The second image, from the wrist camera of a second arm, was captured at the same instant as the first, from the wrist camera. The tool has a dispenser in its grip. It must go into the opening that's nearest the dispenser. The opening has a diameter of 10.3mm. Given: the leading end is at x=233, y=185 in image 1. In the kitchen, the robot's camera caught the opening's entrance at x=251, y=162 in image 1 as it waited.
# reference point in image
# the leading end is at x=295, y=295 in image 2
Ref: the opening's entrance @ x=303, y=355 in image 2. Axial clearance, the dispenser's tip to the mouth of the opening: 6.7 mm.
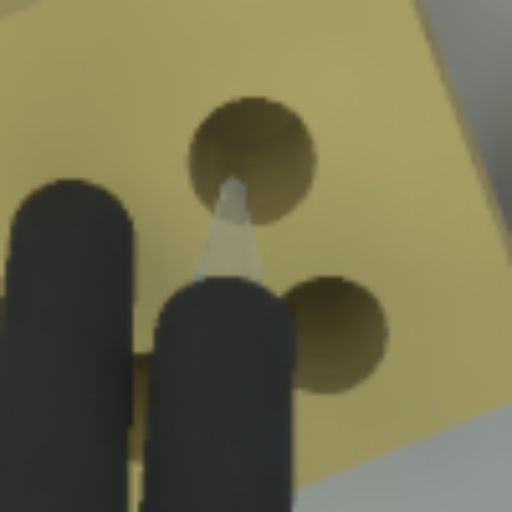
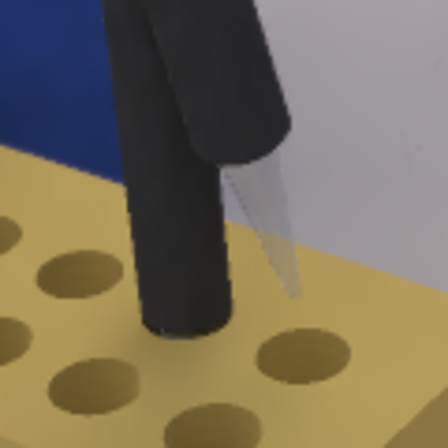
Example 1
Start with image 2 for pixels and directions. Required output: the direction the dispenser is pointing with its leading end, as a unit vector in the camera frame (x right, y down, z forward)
[0.28, 0.79, 0.54]
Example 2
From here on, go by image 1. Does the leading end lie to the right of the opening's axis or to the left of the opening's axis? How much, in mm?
Left, 1.6 mm
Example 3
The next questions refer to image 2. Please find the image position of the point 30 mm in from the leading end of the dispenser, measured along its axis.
x=217, y=59
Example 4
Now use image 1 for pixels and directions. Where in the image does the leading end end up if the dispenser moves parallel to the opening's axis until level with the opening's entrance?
x=231, y=156
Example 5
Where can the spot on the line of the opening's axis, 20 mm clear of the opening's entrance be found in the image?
x=259, y=254
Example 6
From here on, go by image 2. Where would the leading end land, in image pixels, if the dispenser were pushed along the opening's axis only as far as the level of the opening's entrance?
x=299, y=346
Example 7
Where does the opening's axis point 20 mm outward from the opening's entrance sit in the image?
x=290, y=195
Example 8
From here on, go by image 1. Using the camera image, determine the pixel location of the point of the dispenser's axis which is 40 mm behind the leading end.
x=216, y=500
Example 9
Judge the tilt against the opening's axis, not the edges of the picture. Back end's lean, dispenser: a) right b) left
b
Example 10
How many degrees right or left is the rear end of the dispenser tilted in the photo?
4° left.
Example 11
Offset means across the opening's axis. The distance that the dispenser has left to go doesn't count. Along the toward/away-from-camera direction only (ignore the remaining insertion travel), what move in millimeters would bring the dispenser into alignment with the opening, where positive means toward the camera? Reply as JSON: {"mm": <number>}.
{"mm": -0.7}
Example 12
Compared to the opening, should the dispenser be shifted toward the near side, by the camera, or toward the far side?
Toward the far side, 0.7 mm.
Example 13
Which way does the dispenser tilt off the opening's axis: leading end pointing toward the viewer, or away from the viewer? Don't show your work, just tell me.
Toward
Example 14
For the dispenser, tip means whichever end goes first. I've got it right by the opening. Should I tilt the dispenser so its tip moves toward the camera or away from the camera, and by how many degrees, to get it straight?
Tip away from the camera, 11°
